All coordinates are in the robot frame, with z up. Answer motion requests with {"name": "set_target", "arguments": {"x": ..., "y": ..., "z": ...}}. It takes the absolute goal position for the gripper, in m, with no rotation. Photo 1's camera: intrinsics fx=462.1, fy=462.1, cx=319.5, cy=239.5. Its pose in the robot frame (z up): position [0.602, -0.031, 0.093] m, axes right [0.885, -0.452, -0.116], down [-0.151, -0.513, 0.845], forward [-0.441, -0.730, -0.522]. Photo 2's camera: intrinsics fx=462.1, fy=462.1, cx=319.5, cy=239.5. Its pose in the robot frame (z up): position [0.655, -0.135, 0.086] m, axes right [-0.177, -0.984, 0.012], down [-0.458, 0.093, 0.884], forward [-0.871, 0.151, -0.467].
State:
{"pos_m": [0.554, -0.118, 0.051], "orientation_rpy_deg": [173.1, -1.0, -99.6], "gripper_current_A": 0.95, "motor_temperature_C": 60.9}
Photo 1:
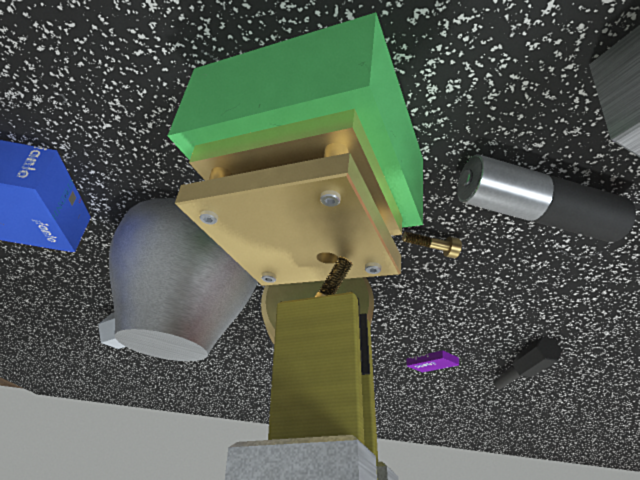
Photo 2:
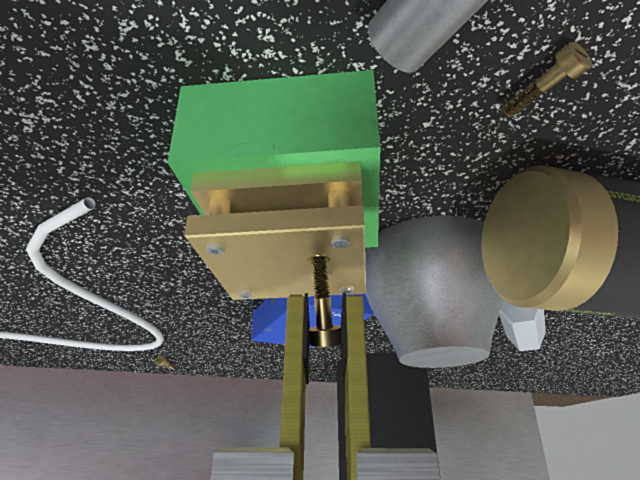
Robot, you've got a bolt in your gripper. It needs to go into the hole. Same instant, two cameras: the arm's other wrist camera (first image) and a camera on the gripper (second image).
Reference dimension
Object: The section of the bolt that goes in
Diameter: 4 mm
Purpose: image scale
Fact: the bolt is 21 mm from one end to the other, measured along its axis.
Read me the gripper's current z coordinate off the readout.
0.051 m
